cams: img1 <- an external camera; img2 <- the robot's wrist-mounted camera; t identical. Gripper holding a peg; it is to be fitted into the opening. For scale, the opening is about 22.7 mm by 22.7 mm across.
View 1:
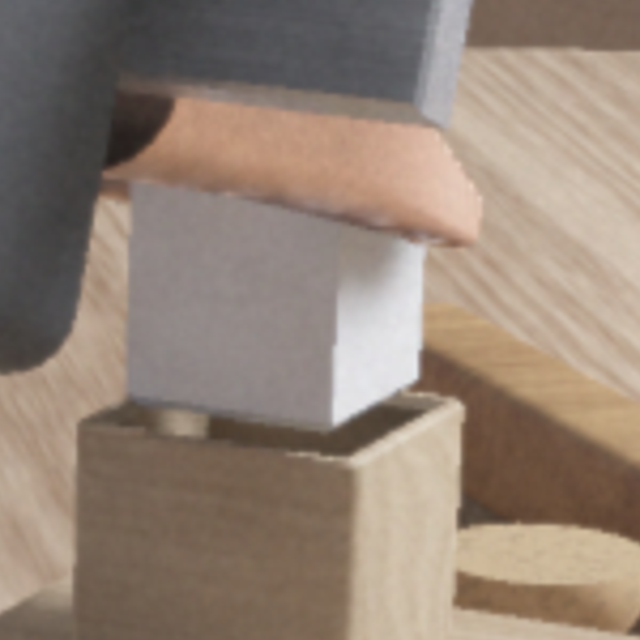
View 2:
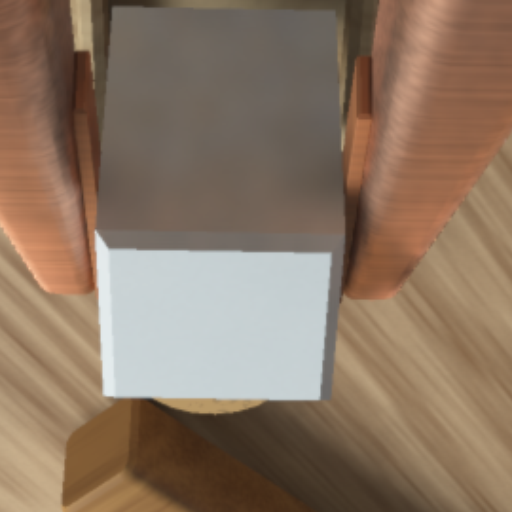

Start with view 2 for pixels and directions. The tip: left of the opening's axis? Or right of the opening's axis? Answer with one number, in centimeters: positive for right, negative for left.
-0.02

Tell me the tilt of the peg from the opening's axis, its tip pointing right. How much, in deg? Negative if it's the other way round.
0

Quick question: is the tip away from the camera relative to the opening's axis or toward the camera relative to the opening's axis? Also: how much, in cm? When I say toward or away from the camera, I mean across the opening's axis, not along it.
Toward, 0.06 cm

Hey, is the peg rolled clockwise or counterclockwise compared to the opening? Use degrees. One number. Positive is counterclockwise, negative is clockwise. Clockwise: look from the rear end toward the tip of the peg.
0

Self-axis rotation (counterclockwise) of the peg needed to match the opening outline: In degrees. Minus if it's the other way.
0
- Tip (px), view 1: (273, 397)
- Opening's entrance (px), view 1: (272, 410)
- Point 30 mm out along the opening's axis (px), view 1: (284, 77)
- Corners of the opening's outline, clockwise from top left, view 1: (103, 420), (209, 368), (436, 401), (340, 455)
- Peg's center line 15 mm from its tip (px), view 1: (279, 232)
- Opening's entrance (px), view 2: (225, 84)
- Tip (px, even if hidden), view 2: (222, 88)
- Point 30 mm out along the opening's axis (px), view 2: (221, 315)
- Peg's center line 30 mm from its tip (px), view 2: (218, 321)
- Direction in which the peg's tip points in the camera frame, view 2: [0.01, -0.77, 0.64]
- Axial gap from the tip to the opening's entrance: 0.13 cm
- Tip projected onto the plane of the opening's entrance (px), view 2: (222, 79)
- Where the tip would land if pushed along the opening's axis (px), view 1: (272, 412)
